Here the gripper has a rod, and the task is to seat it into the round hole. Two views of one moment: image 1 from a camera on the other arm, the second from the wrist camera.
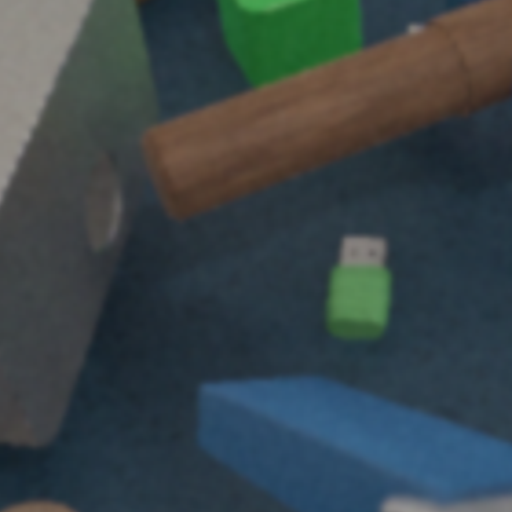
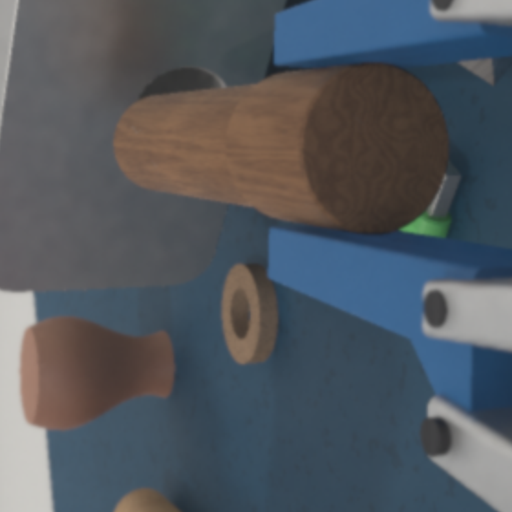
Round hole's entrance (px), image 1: (104, 201)
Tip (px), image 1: (156, 178)
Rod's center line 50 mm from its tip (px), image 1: (334, 110)
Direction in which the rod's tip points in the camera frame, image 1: [-0.91, 0.35, -0.23]
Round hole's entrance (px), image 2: (182, 108)
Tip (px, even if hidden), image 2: (158, 142)
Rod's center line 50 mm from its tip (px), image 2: (229, 144)
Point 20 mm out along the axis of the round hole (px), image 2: (202, 149)
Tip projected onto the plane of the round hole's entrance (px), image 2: (143, 109)
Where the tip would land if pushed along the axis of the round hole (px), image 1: (94, 174)

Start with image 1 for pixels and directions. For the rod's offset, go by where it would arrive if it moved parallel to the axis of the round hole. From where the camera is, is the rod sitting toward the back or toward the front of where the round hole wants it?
front

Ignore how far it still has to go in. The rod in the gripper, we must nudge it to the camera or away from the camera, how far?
Away from the camera, 8.4 mm.

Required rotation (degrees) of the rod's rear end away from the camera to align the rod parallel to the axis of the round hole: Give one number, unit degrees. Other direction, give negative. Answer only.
-24

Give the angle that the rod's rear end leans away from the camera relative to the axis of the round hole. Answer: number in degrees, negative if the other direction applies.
+24

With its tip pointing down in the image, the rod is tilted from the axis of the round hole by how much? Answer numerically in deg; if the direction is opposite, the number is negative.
+24
